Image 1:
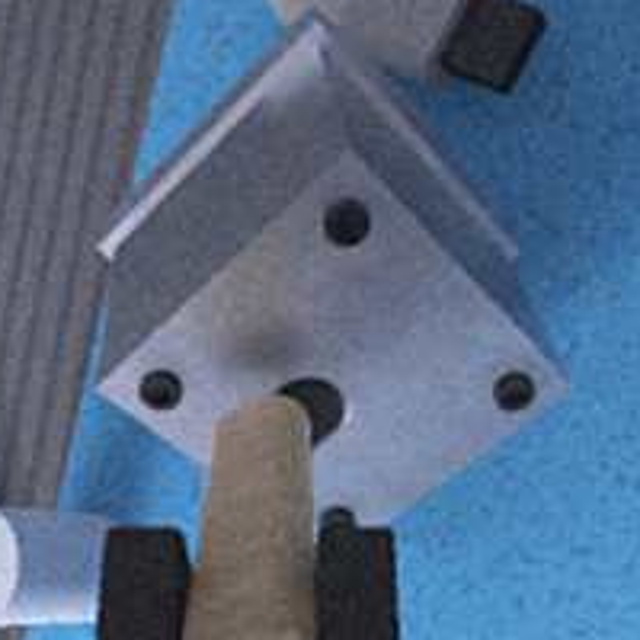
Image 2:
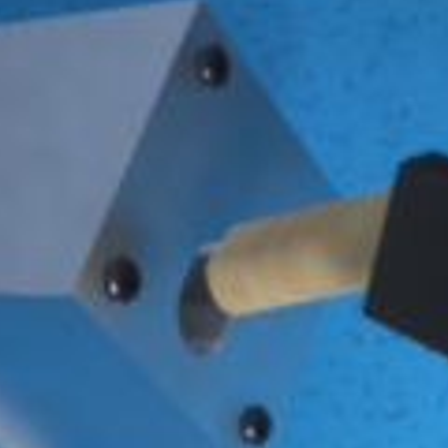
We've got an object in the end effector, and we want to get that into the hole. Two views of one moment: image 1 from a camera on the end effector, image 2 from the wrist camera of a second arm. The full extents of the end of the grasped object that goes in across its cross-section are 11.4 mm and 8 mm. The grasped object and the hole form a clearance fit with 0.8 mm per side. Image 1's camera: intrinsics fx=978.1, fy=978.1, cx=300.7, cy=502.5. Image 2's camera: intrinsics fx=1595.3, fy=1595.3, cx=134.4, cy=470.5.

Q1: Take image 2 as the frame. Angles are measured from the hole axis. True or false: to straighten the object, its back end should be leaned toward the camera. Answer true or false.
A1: false

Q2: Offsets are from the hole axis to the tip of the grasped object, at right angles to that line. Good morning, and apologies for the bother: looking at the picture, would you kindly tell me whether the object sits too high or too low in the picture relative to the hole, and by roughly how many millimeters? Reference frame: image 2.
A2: Too high, by 3.5 mm

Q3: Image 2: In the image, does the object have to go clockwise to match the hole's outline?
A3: No.

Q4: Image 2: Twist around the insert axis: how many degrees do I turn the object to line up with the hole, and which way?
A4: 19°, counterclockwise

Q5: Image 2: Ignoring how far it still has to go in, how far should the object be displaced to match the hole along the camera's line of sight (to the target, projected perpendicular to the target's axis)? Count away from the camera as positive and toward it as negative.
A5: +5.7 mm

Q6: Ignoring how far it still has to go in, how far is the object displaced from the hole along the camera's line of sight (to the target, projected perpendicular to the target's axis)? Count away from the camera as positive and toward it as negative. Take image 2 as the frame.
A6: -5.7 mm

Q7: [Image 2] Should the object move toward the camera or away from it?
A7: away

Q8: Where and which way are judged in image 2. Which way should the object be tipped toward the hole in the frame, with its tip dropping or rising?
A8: rising

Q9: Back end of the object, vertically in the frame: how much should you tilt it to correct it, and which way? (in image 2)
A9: 9°, down

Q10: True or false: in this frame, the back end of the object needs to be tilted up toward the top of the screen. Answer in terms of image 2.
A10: False
